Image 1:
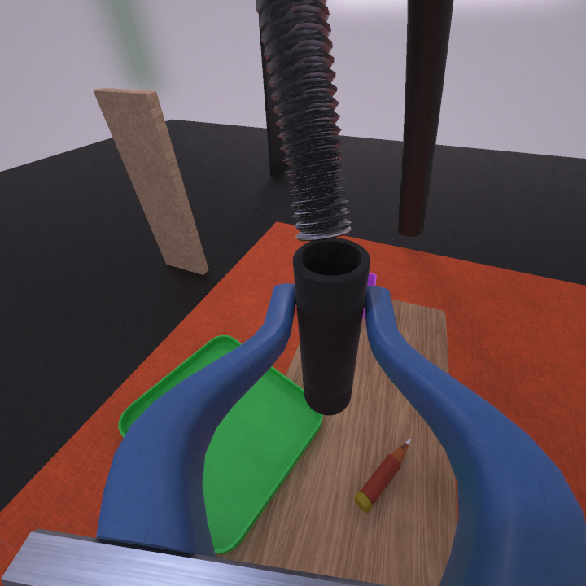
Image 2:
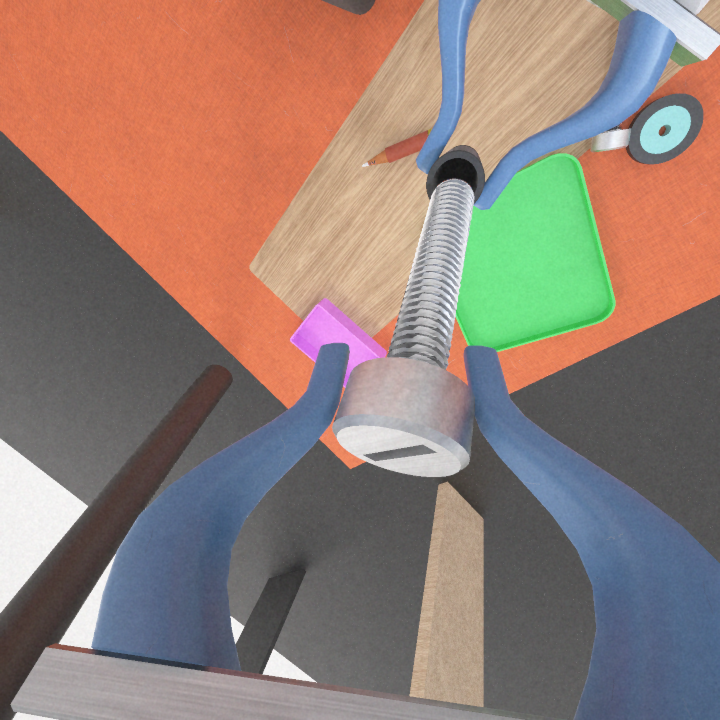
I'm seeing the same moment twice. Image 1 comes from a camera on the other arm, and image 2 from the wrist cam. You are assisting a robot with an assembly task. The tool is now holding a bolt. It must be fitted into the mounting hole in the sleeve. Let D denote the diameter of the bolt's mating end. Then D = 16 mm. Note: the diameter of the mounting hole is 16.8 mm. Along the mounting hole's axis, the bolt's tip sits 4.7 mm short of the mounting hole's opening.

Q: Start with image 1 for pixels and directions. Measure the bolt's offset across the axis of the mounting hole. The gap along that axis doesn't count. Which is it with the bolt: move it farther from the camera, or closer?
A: Move it closer to the camera, 4.0 mm.

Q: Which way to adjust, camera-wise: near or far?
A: Near.

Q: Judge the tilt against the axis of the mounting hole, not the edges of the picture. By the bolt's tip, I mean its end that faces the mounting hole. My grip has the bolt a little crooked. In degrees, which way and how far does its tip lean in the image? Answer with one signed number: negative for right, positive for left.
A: -9°

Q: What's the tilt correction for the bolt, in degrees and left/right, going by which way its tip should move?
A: 9° left

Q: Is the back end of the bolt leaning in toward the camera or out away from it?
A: away

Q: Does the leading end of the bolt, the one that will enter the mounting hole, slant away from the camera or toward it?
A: toward
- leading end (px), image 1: x=323, y=235
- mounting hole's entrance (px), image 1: x=331, y=257
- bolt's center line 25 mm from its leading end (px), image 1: x=309, y=136
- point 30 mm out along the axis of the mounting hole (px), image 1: x=334, y=138
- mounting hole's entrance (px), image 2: x=454, y=183
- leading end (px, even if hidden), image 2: x=452, y=198
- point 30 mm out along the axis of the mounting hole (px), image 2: x=450, y=194
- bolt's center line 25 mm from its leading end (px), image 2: x=443, y=239
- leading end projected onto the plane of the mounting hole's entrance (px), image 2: x=453, y=196
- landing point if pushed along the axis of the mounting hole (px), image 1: x=323, y=249
